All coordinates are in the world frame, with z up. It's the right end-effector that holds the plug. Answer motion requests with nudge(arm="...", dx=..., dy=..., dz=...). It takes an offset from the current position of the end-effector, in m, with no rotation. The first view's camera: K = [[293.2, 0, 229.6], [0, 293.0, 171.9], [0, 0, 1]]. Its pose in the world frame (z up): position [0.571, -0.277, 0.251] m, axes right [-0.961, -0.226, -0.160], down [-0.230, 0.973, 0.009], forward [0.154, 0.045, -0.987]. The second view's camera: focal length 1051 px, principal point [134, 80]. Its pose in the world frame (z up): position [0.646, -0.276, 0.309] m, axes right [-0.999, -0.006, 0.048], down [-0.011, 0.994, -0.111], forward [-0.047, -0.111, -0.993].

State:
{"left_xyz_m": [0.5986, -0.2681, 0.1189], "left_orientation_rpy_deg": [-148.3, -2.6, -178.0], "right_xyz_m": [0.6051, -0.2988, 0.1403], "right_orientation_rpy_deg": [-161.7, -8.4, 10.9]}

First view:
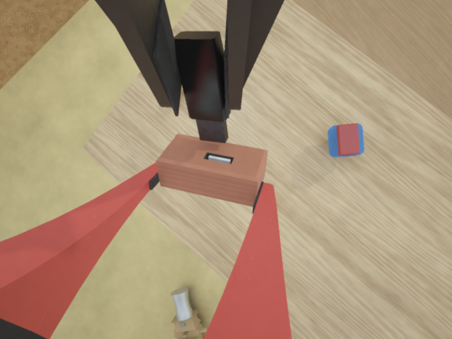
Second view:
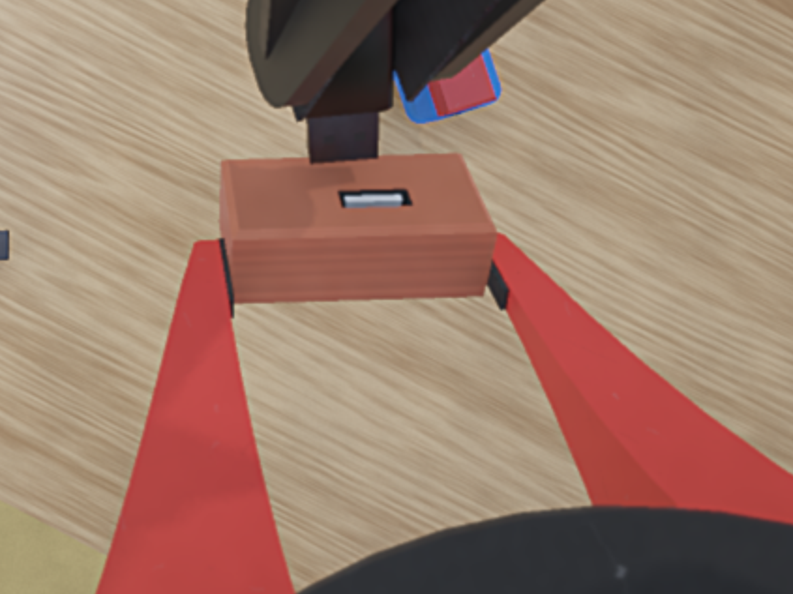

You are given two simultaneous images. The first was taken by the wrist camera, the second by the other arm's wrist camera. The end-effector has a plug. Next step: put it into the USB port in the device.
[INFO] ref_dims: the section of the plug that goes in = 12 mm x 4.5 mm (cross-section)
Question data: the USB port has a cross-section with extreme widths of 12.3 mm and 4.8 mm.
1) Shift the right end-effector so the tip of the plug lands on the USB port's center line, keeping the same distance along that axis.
nudge(arm="right", dx=-0.0044, dy=0.0047, dz=0.0061)

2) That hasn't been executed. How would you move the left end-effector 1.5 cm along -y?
nudge(arm="left", dx=0.0000, dy=-0.0150, dz=0.0000)
